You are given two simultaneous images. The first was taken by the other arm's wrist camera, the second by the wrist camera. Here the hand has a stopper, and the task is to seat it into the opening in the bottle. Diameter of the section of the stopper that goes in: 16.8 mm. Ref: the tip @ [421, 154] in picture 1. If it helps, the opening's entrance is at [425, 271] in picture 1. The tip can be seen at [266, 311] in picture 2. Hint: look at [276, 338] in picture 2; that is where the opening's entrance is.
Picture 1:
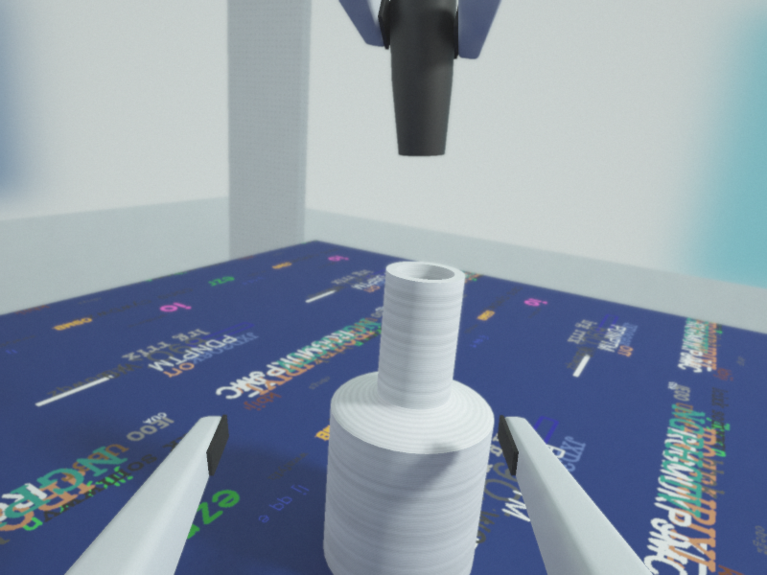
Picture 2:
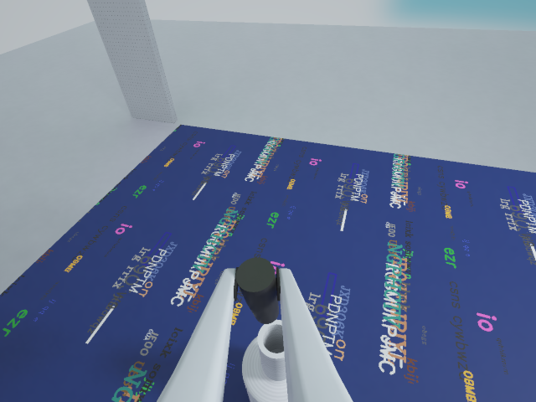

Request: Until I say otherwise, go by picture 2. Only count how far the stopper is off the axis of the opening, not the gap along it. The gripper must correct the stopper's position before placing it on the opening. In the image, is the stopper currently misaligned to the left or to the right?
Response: To the left
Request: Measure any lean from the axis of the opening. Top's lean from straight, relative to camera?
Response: 2° toward the camera.
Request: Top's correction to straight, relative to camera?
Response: 2° away from the camera.
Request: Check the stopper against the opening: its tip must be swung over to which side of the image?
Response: Left
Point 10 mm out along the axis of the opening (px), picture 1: [428, 238]
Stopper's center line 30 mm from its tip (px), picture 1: [422, 39]
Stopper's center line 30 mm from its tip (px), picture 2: [258, 284]
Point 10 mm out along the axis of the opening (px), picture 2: [276, 331]
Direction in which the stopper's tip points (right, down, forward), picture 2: [0.13, 0.70, 0.70]
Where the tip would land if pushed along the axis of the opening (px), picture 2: [269, 338]
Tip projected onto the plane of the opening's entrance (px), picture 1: [410, 269]
